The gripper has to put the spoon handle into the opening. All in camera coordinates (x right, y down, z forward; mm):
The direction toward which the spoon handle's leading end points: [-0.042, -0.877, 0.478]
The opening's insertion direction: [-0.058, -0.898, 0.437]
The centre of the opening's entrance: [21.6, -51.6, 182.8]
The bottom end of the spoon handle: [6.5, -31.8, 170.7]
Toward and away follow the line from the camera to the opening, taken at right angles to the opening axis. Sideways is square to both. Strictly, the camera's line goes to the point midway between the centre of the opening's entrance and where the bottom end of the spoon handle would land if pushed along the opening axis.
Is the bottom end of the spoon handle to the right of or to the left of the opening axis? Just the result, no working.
Left

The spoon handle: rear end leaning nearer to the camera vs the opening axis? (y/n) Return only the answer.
Yes

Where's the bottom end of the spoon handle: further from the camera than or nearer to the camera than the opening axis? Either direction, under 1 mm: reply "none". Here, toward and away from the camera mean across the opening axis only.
Nearer
